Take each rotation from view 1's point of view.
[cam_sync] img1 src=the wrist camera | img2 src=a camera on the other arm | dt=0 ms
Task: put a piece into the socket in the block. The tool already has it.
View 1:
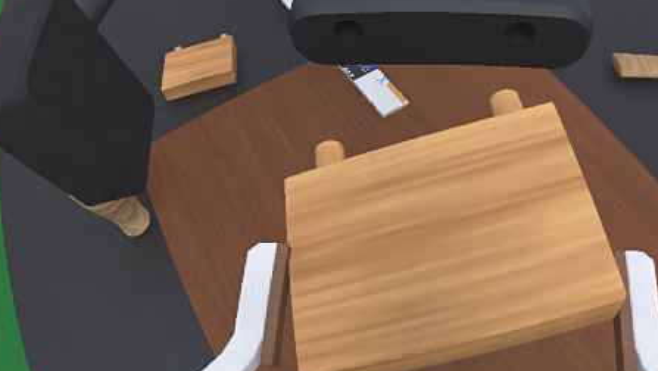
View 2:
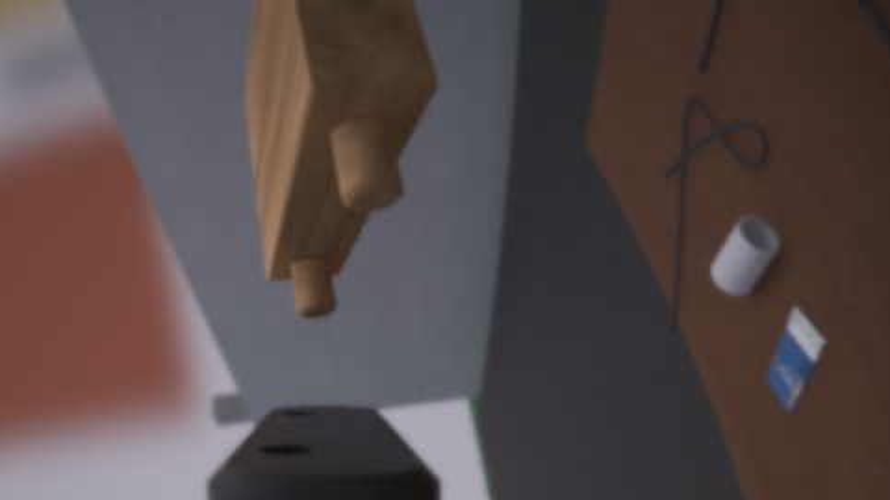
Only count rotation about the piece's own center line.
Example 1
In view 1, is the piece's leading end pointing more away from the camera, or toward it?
away
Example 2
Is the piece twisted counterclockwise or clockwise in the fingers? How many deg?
counterclockwise, 11 degrees
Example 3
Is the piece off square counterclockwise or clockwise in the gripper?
counterclockwise
